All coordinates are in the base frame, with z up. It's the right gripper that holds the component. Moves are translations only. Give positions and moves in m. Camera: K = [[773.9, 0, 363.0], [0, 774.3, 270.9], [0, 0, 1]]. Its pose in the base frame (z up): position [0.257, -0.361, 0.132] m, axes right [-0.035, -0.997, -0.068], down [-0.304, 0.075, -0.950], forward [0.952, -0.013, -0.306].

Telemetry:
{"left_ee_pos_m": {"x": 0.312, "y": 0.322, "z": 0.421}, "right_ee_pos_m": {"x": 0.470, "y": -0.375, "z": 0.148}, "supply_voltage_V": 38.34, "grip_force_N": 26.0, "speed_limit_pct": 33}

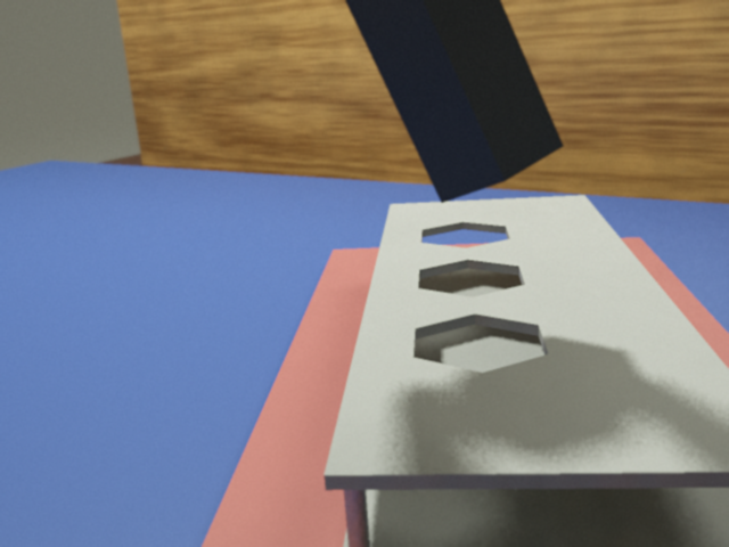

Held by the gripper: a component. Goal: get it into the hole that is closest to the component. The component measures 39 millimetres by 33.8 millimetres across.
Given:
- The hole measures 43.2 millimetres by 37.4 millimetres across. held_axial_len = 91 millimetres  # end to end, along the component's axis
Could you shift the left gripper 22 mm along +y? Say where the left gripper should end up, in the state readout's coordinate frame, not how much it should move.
{"x": 0.312, "y": 0.344, "z": 0.421}
